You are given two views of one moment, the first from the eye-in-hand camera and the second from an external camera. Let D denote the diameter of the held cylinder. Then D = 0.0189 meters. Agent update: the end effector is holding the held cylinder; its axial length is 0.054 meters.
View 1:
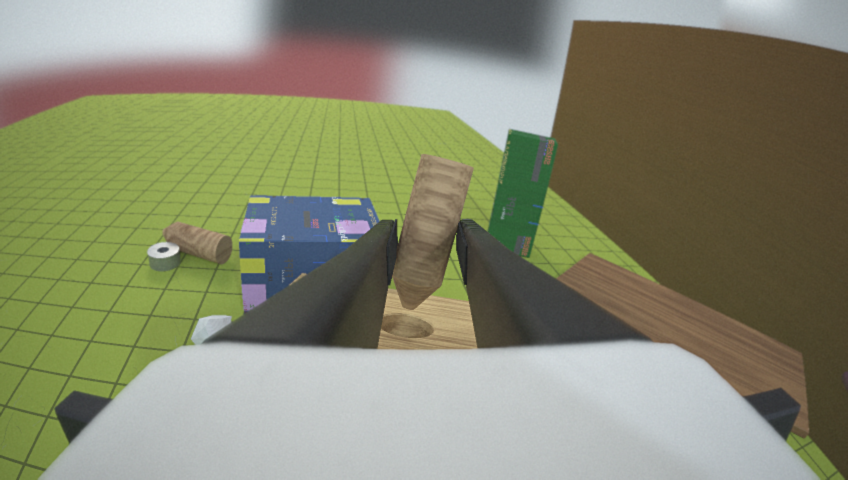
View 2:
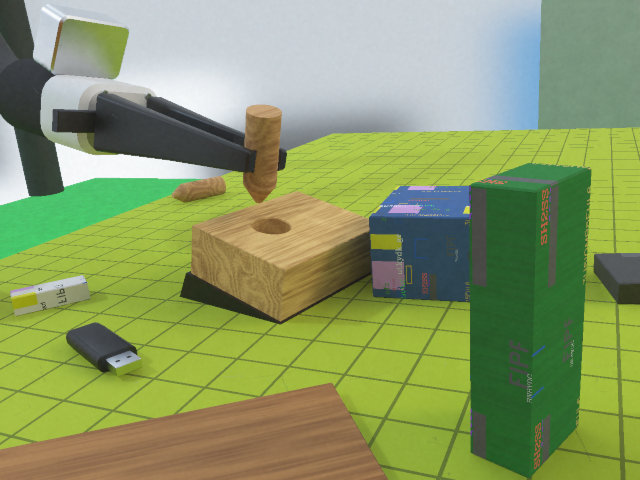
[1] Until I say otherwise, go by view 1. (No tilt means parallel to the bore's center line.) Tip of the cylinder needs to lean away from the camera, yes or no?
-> Yes
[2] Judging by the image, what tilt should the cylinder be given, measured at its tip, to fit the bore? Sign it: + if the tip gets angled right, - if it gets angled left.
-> 6°
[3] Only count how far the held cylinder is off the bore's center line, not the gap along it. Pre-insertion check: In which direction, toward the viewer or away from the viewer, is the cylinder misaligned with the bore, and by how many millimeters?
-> Toward the viewer, 10.7 mm
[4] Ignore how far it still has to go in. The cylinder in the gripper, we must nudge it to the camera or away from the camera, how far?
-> Away from the camera, 10.7 mm.
